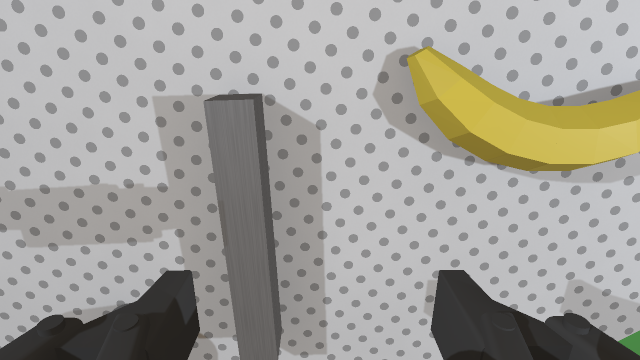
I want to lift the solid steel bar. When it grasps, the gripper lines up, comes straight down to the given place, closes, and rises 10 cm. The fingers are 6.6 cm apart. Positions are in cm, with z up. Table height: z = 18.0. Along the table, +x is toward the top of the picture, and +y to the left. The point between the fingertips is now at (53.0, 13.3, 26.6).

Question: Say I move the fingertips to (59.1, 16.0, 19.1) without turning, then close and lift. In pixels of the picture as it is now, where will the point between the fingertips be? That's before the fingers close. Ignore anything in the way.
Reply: (251, 64)

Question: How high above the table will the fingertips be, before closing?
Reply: 1.1 cm

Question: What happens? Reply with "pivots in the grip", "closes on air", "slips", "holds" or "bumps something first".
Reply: closes on air

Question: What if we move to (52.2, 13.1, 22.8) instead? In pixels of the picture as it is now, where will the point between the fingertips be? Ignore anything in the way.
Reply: (320, 253)

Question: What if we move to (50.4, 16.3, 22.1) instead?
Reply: (245, 284)

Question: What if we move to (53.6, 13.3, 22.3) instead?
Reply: (315, 215)

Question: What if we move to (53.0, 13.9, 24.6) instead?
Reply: (298, 261)
